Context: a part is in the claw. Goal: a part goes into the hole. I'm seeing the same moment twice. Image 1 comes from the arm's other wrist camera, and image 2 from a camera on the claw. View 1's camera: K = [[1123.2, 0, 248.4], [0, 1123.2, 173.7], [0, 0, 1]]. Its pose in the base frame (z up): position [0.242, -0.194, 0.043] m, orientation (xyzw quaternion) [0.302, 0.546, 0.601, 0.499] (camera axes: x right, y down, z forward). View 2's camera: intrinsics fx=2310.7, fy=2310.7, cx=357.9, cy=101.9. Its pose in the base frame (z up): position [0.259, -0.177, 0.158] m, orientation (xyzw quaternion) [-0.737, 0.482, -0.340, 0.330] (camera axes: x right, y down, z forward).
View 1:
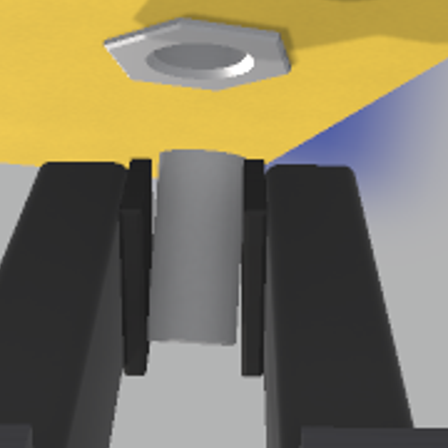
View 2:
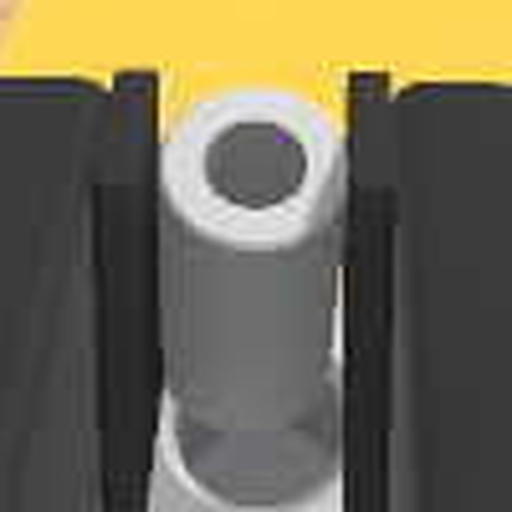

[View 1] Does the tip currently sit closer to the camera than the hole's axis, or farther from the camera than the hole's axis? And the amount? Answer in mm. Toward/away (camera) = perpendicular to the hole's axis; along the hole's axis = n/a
0.6 mm closer
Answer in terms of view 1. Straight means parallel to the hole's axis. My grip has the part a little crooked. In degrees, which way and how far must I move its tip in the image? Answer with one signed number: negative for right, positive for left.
3°
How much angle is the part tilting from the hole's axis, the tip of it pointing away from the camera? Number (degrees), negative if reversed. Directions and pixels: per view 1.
-5
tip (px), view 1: (203,157)
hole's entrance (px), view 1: (200,62)
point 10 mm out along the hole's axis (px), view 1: (198,145)
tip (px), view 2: (245,356)
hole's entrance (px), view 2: (259,420)
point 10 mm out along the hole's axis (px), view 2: (255,358)
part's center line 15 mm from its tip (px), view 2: (252,223)
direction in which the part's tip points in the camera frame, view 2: [-0.07, 0.56, 0.83]
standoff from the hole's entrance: 11.5 mm
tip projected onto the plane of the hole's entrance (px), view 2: (249,428)
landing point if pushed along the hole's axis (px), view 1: (204,60)
